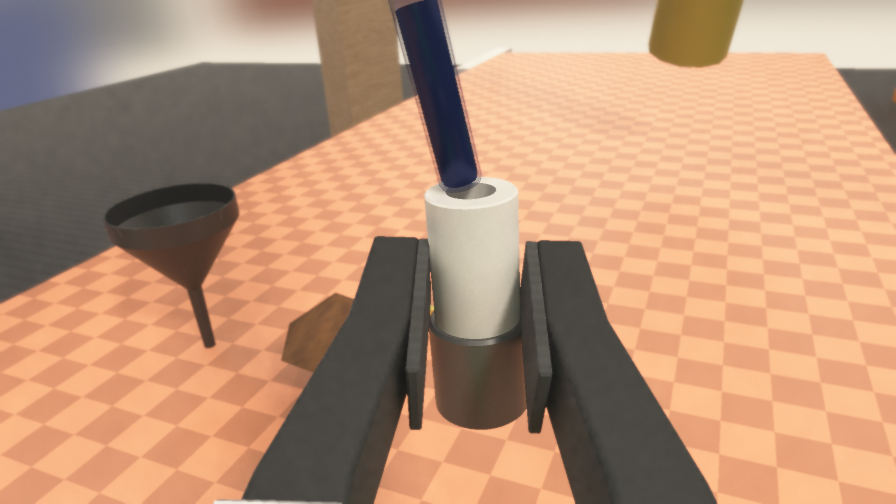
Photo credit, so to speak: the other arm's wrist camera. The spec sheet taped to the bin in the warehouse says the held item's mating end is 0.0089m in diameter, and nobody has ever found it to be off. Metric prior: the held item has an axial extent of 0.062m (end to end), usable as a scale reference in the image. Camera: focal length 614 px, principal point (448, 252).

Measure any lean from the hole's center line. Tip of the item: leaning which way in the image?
Right
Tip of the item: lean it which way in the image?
Left
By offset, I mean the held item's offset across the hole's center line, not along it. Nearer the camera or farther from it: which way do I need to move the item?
Nearer the camera.
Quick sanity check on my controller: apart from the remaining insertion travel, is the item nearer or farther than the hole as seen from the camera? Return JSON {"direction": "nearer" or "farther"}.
{"direction": "farther"}
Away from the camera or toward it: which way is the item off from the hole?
away
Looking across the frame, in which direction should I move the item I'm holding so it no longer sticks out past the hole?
To the right.
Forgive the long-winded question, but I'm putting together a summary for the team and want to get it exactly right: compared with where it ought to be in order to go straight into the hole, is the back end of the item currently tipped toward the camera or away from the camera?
Toward
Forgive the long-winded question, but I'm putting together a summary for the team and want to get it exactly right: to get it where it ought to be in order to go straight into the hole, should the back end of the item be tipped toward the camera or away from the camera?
Away
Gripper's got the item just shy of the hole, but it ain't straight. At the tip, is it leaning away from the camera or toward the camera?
Away
